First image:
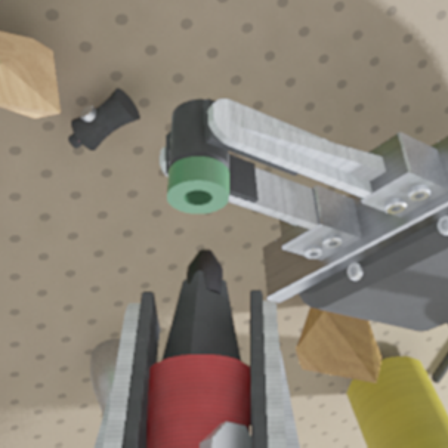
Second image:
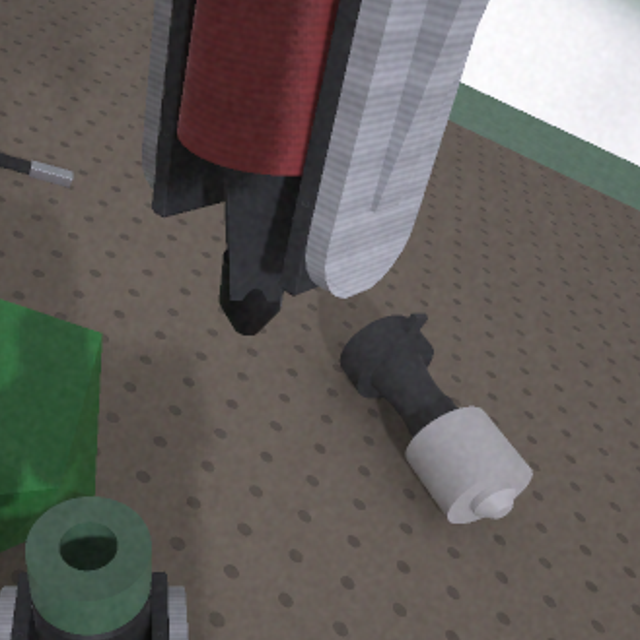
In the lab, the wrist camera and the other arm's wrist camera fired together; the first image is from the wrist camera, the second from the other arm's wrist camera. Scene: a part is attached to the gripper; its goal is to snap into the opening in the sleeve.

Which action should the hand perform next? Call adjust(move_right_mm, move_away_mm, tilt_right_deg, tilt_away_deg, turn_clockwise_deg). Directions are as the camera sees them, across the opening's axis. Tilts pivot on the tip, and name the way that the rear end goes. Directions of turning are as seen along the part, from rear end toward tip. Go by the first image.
adjust(-1.6, 18.8, 1, 3, 0)
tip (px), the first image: (205, 252)
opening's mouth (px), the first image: (198, 197)
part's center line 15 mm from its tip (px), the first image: (202, 338)
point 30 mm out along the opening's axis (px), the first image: (194, 335)
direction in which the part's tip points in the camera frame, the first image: [-0.03, -0.72, 0.69]
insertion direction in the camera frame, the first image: [-0.04, -0.75, 0.66]
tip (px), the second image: (246, 328)
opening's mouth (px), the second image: (88, 545)
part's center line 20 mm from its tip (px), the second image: (270, 140)
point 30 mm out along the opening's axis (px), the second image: (74, 329)
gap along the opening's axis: 23 mm
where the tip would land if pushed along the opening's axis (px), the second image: (231, 478)
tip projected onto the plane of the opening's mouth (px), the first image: (207, 147)

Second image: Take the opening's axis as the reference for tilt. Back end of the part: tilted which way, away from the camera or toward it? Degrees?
Away from the camera, 2°

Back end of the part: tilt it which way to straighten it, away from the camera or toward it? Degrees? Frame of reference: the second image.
Toward the camera, 2°
